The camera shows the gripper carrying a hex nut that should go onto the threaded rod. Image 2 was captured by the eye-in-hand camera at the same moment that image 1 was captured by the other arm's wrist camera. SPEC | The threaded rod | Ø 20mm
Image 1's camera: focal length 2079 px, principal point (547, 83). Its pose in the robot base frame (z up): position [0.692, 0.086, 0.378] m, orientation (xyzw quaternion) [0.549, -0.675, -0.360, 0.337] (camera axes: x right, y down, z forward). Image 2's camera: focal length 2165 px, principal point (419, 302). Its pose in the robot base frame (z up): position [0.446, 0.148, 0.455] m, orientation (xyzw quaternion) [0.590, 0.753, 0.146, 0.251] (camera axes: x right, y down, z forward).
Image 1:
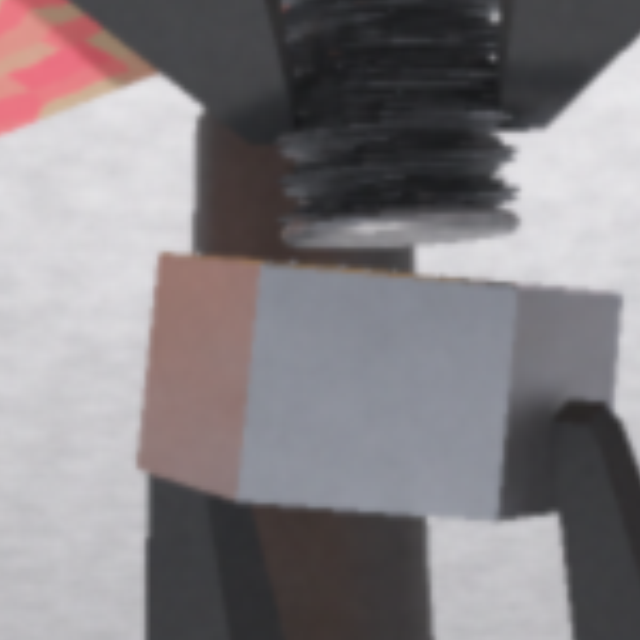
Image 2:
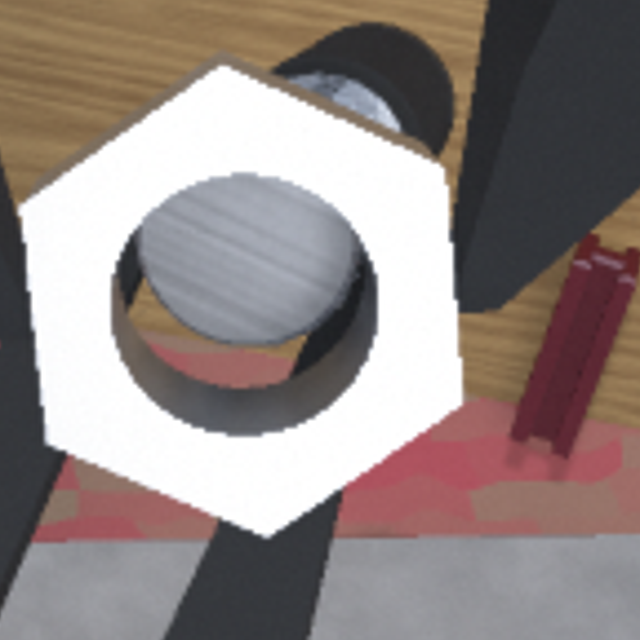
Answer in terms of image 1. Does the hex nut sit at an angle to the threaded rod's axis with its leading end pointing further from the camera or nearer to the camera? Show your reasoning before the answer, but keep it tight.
If it were straight, the hex nut would be seen about 87° from end-on
It's seen about 90° from end-on
Its rear end leans 90 - 87 = 3° further from the camera, so its leading end points nearer to the camera
Answer: nearer
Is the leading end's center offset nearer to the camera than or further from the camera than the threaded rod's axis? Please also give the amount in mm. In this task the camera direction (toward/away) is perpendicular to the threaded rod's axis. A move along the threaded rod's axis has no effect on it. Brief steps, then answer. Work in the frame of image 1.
Image 1: leading end at (392, 271), threaded rod at (402, 238)
Image 2: leading end at (242, 268), threaded rod at (246, 239)
Let g be the gap along the axis, d the offset away from image 1's camera, and s the offset to the right in image 1
s ≈ -0.9 mm
In image 1 it looks 2.6 mm out along the axis: 1.0 g + 0.07 d = 2.6
In image 2 it looks 2.0 mm out along the axis: 0.21 g - 0.93 d + 0.29 s = 2.0
Solving: g = 2.7 mm, d = -1.8 mm
Answer: nearer, 1.8 mm
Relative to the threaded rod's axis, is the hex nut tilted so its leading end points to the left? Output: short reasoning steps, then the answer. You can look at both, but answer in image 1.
Leading end at (392, 271)
10 mm back along its center line: (380, 398)
If it were straight, that would be at (398, 399)
The difference has a component of 18.2 px to the left
At about 12.72 px/mm, that's 18.2 / 12.72 = 1.4 mm
Its rear end leans asin(1.4 / 10) = 8° that way, so its leading end points to the right
Answer: no
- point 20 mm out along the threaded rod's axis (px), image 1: (415, 490)
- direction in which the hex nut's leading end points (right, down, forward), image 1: [0.09, -0.99, 0.09]
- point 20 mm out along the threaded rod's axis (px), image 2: (209, 278)
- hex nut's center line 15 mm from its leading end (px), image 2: (244, 301)
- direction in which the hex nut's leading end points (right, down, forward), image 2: [-0.09, -0.19, 0.98]
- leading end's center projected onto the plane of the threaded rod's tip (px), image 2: (247, 262)
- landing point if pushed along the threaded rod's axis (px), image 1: (390, 237)
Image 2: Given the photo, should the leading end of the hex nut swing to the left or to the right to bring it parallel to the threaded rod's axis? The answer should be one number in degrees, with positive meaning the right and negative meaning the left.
9
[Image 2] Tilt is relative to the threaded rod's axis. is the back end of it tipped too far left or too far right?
right
